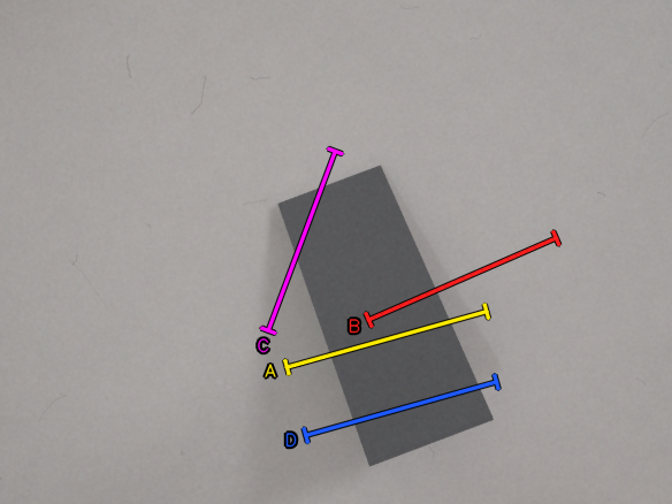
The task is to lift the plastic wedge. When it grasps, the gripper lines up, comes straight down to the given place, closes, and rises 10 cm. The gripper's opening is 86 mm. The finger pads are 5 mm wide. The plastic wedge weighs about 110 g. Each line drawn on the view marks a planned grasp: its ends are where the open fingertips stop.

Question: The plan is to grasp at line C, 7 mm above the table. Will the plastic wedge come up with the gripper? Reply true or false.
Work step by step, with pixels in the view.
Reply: Open fingertips: (268, 330) and (335, 151)
Way in: clear.
The fingers overlap it by 6 mm from their tips.
They meet a corner or a slope.
That's too steep for friction to hold.
Answer: false
